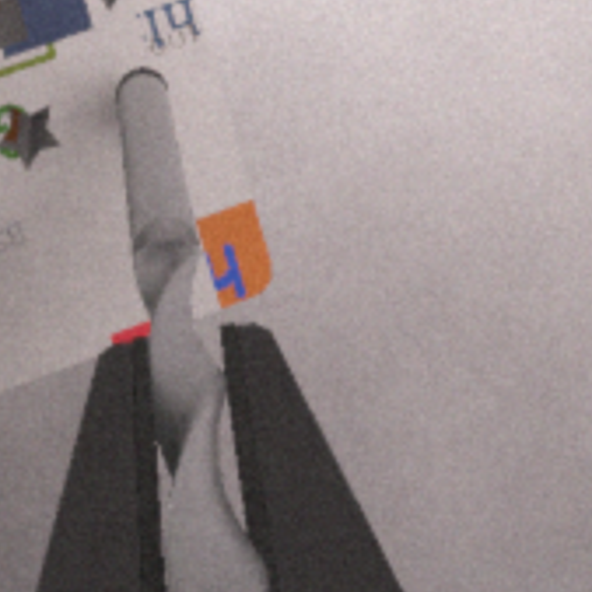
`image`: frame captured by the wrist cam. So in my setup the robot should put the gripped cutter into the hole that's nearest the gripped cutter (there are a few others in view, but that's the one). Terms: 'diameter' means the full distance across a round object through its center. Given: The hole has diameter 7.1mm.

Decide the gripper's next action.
It's lined up and straight, so push it straight in.
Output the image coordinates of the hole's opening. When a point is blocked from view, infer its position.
(142, 94)
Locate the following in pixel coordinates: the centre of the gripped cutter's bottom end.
(142, 98)
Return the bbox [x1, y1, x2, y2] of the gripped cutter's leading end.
[121, 77, 162, 120]
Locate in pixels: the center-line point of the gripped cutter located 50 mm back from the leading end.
(185, 377)
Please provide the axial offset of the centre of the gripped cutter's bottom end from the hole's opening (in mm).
1.1 mm
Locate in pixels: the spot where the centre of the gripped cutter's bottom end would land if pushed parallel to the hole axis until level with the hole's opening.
(141, 95)
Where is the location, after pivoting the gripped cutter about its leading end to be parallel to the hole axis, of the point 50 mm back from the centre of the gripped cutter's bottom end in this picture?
(182, 375)
